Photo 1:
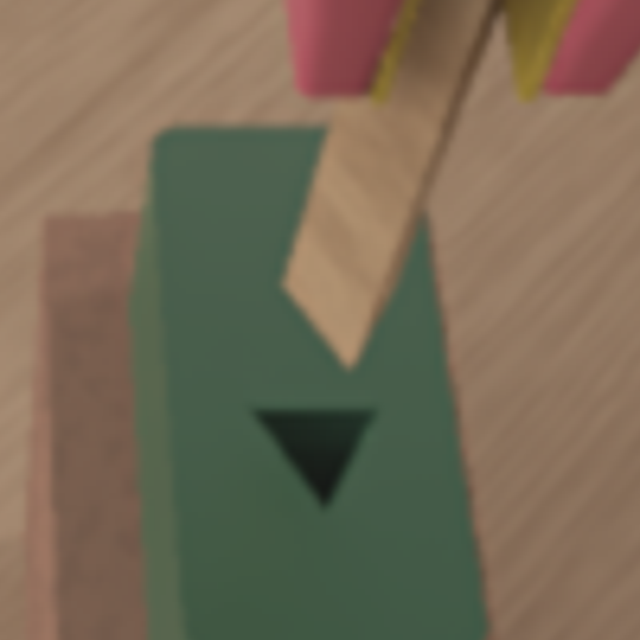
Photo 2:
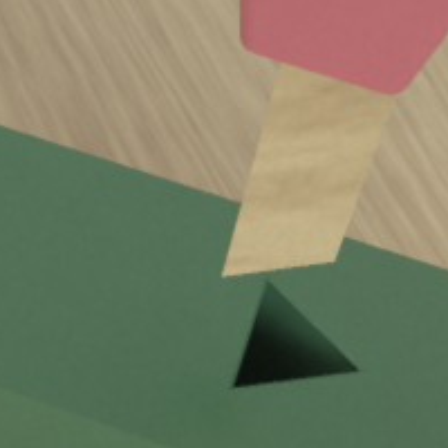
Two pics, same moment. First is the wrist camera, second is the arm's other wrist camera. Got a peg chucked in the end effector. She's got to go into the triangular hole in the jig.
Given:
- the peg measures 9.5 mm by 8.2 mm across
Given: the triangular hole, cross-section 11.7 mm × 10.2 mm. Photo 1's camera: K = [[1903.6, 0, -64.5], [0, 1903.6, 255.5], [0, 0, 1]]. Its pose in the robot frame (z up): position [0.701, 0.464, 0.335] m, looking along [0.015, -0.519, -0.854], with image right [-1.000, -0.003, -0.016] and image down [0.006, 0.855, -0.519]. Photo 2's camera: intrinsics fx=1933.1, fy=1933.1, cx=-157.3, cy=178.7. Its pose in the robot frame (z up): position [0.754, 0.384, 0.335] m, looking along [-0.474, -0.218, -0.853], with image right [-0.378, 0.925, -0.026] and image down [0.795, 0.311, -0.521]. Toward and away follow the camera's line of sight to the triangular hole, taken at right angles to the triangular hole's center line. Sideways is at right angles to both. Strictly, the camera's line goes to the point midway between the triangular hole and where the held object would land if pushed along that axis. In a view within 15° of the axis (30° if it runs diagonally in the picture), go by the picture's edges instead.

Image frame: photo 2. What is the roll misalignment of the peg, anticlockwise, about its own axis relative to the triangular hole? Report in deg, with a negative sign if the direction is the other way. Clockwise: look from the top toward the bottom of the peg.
0

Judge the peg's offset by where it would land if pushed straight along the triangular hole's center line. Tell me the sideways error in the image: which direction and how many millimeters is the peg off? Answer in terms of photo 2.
Left, 4.3 mm

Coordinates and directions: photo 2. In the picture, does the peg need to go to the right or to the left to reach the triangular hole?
It needs to go to the right.

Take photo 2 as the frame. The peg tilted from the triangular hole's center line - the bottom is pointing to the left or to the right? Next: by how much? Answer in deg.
1° right
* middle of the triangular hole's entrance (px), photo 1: (318, 441)
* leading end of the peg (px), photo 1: (343, 312)
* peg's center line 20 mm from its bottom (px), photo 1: (389, 180)
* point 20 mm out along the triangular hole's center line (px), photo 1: (356, 335)
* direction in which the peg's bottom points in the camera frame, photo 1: [0.01, 0.53, 0.85]
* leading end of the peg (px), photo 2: (269, 240)
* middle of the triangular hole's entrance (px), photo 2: (287, 344)
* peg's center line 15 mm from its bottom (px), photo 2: (300, 142)
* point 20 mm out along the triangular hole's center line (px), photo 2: (328, 234)
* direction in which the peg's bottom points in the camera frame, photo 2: [0.03, 0.53, 0.85]
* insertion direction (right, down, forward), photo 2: [0.03, 0.52, 0.85]
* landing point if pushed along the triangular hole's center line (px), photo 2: (240, 328)
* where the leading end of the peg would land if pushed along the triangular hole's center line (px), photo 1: (314, 399)

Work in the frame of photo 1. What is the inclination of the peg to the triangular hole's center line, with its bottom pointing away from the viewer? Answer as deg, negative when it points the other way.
-1
